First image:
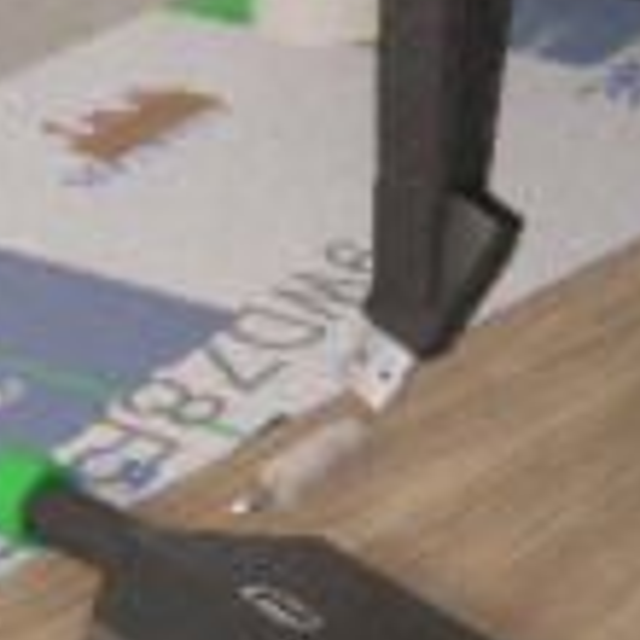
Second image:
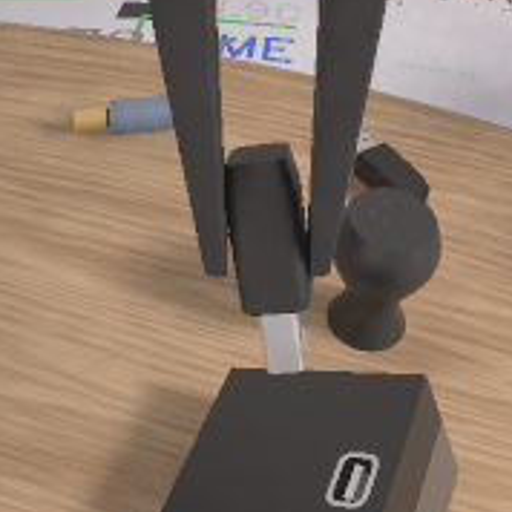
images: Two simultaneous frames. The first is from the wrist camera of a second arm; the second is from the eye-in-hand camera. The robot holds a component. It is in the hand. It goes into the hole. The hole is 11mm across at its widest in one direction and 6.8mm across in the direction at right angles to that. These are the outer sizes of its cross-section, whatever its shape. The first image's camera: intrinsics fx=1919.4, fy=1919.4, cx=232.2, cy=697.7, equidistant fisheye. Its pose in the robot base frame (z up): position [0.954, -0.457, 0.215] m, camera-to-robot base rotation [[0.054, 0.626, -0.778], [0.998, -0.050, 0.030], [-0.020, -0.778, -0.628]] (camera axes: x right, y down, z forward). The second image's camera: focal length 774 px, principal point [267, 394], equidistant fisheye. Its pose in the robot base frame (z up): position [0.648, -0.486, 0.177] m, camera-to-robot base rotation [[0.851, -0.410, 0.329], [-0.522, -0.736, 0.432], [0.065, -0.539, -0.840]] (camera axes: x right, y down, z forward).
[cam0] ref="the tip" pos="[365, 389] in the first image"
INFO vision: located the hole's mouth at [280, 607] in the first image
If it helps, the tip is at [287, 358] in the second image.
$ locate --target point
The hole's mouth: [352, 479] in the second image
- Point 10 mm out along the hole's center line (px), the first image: [301, 550]
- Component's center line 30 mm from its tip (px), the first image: [464, 237]
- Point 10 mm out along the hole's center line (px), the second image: [338, 452]
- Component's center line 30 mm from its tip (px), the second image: [263, 193]
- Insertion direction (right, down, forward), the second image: [0.37, 0.63, 0.69]
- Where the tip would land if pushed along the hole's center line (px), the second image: [350, 478]
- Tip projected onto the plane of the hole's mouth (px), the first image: [285, 608]
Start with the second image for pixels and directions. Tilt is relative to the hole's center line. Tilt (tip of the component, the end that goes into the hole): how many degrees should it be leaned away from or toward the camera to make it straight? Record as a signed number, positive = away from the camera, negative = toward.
11.5°
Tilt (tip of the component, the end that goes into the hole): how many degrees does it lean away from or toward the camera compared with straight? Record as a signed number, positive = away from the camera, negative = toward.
-11.5°
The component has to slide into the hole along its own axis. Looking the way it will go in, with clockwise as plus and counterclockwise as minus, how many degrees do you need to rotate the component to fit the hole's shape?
+20.4°
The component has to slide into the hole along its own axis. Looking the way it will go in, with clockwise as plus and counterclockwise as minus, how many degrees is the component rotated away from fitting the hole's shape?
-20.4°
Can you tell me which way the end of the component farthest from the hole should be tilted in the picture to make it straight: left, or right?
Left
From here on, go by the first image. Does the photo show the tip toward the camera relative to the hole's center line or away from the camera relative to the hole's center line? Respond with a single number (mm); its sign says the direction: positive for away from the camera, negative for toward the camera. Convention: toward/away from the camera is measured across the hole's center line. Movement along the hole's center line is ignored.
0.4
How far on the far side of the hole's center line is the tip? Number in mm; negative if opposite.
0.4
